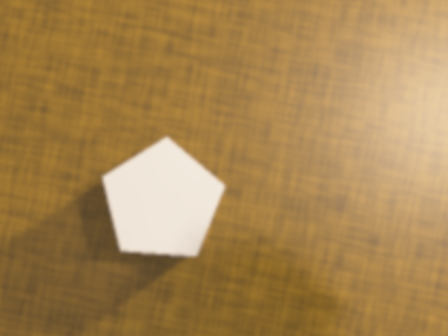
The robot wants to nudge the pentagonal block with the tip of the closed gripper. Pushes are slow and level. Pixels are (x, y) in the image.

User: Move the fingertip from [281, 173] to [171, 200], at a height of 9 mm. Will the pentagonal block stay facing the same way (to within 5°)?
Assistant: Yes
